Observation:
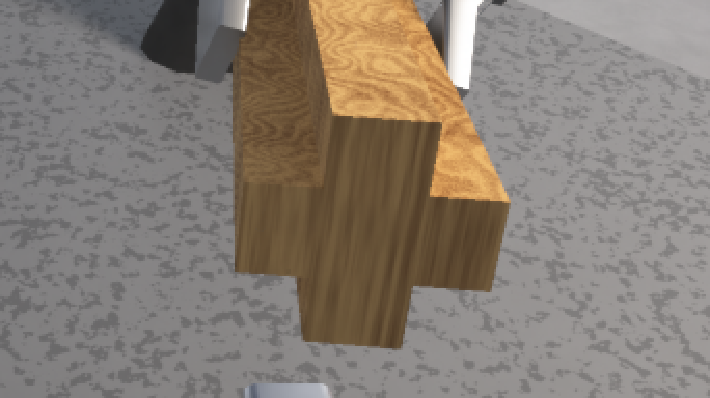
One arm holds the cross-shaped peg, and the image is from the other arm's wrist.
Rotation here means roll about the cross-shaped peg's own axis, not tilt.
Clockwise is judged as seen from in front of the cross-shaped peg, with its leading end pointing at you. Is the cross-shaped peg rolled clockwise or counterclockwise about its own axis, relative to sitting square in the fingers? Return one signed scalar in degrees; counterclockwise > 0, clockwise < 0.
12

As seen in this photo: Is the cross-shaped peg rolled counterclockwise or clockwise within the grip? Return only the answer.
counterclockwise

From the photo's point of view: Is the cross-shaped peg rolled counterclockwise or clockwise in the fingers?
counterclockwise
